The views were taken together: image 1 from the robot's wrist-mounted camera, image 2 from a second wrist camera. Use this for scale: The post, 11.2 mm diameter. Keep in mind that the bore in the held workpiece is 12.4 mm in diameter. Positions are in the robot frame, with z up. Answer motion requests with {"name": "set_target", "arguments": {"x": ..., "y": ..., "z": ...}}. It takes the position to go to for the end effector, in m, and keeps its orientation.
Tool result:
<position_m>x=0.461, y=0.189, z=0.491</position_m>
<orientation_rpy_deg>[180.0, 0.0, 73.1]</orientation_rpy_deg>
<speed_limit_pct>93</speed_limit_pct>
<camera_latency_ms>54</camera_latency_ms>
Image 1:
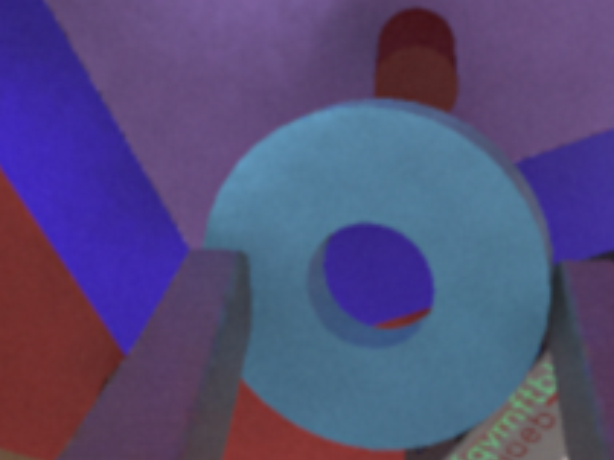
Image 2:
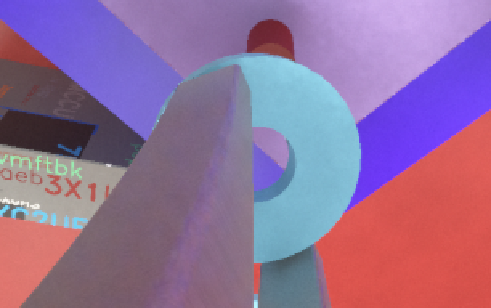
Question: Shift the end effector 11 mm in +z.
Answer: {"name": "set_target", "arguments": {"x": 0.461, "y": 0.189, "z": 0.502}}
